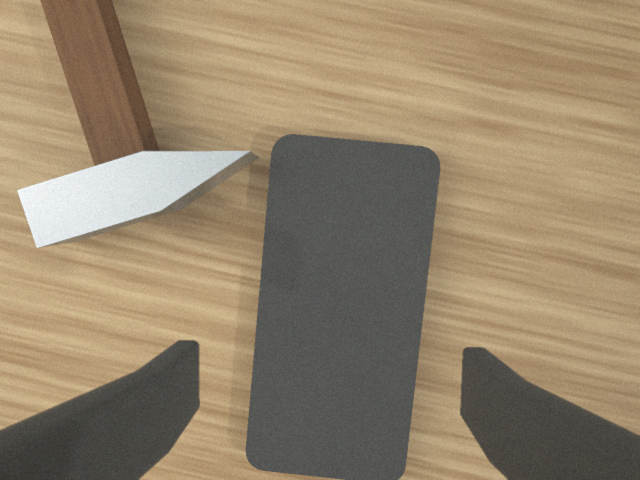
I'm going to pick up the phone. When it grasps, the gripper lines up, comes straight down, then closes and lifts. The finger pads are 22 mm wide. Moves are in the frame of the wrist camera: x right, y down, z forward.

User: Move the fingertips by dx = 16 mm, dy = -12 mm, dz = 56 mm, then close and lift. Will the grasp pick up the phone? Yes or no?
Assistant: No
